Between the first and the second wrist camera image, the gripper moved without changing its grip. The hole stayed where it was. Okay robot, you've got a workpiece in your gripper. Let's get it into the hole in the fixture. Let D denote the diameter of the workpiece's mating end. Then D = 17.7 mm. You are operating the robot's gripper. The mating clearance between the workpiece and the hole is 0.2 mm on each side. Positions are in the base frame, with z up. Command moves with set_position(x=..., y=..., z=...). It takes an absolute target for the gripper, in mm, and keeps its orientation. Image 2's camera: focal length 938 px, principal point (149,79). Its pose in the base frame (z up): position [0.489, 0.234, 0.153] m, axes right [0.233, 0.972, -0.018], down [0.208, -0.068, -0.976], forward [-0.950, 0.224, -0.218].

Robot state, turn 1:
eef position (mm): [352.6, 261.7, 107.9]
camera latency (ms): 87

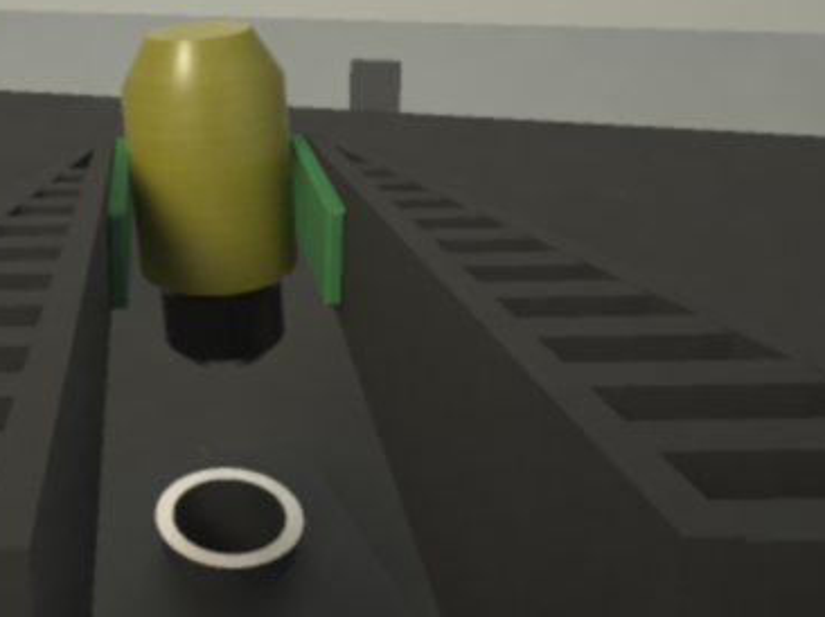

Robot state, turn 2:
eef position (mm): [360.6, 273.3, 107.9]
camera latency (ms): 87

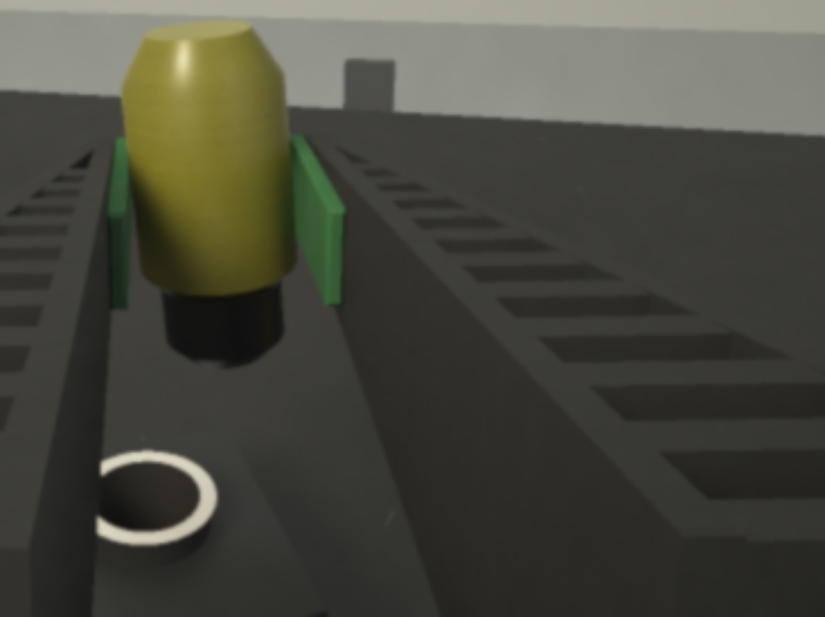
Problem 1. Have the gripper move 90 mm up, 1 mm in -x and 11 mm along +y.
set_position(x=359.6, y=284.3, z=197.9)
